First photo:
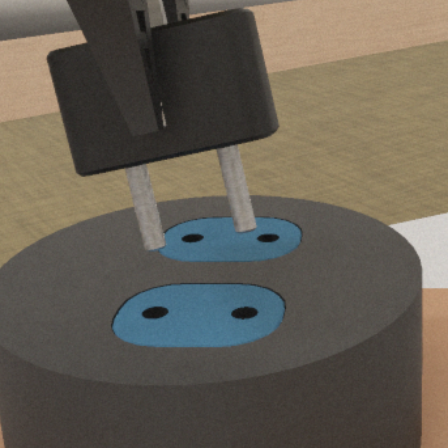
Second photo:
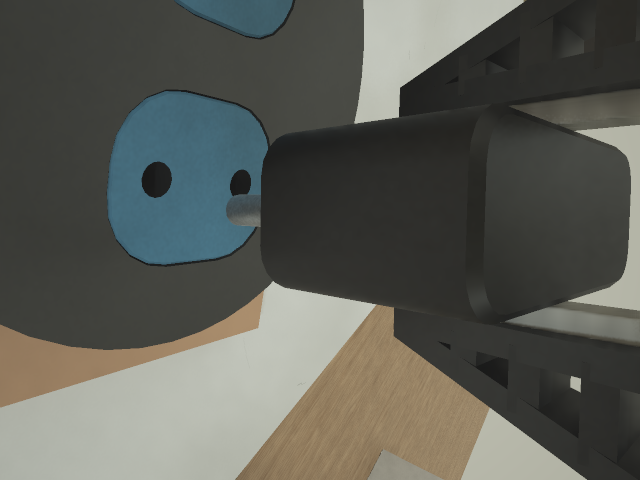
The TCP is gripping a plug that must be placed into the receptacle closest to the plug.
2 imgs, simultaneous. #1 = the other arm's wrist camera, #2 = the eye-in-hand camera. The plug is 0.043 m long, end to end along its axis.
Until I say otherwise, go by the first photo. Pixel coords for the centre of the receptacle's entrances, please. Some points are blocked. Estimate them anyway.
(199, 312)
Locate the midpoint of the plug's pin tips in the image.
(201, 240)
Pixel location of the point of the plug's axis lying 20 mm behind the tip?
(177, 143)
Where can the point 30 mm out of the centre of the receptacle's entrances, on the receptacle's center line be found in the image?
(188, 177)
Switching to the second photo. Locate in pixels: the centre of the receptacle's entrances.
(202, 182)
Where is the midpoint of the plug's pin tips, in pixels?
(286, 211)
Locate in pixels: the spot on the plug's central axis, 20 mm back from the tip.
(389, 213)
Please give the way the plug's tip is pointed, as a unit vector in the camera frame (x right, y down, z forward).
[-0.71, -0.04, 0.70]
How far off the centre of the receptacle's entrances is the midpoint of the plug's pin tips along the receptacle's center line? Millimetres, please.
17.1 mm
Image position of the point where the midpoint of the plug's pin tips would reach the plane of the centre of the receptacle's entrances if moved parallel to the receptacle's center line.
(209, 191)
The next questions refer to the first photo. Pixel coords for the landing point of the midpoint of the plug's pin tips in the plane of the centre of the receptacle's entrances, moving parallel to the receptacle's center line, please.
(207, 316)
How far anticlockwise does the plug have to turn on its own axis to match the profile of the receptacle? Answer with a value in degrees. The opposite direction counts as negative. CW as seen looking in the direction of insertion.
0
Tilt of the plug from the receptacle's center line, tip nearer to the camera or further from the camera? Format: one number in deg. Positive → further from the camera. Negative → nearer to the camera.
-13
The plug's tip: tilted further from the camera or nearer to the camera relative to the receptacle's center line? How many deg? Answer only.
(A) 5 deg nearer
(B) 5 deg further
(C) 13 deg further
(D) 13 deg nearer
D
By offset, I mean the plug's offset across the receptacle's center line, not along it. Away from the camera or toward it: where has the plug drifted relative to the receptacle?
Toward it
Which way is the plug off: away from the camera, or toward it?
toward
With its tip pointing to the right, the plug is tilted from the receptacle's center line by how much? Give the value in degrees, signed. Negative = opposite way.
9
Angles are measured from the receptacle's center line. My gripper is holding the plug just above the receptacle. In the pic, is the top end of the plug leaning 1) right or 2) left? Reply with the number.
2
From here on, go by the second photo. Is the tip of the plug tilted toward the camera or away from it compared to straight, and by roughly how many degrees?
Away from the camera, 13°
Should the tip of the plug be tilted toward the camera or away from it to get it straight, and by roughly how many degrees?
Toward the camera, 13°
